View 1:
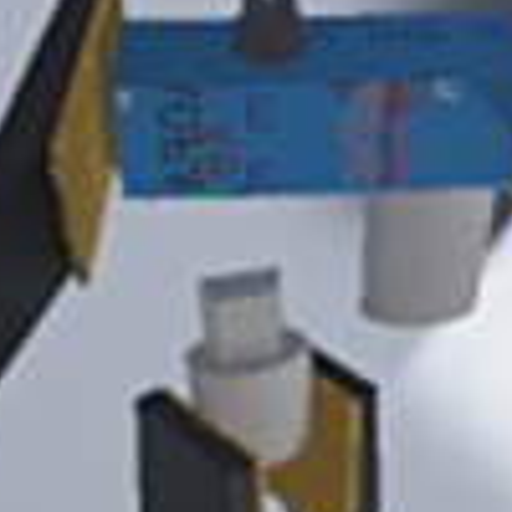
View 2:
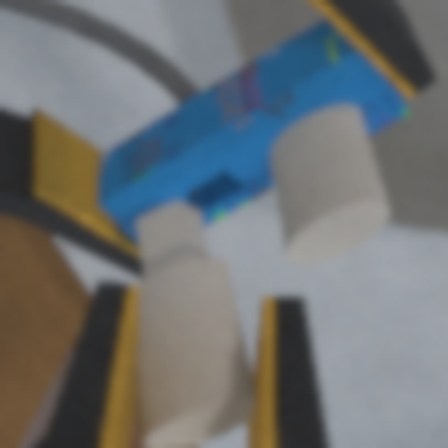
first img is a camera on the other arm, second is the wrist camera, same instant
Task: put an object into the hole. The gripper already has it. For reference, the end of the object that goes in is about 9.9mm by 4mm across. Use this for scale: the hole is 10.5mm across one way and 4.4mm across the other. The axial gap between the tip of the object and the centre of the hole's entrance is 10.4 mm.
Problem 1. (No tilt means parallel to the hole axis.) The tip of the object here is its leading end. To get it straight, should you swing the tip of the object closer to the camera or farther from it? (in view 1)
farther
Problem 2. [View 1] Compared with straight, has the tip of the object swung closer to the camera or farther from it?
closer
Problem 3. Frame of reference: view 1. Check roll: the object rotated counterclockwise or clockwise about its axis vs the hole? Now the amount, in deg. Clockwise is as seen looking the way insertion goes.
9 degrees clockwise
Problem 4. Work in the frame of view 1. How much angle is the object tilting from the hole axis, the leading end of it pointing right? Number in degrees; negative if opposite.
-1
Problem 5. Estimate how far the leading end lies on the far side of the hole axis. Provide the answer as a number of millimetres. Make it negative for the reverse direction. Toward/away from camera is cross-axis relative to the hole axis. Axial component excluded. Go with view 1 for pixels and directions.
-8
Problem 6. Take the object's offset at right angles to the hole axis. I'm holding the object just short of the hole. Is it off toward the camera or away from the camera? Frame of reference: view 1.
It's off toward the camera.
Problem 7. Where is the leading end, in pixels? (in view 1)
[242, 284]
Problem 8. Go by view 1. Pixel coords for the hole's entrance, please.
[270, 168]
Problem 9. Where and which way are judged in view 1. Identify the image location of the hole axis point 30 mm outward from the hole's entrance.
[274, 355]
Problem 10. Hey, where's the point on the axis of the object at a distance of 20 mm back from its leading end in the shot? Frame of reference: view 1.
[249, 382]
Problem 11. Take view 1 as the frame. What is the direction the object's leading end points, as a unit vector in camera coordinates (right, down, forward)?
[0.06, -0.76, -0.64]
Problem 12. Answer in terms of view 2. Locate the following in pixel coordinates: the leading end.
[163, 217]
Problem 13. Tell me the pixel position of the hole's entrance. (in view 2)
[211, 194]
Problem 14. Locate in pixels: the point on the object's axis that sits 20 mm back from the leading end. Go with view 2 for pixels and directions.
[183, 327]
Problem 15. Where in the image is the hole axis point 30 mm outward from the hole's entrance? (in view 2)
[224, 334]
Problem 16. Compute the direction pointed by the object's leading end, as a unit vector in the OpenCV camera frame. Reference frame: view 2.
[-0.19, -0.80, 0.57]
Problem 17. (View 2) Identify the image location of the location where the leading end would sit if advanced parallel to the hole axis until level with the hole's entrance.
[162, 173]
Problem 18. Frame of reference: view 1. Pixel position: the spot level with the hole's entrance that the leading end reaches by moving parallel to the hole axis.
[239, 212]
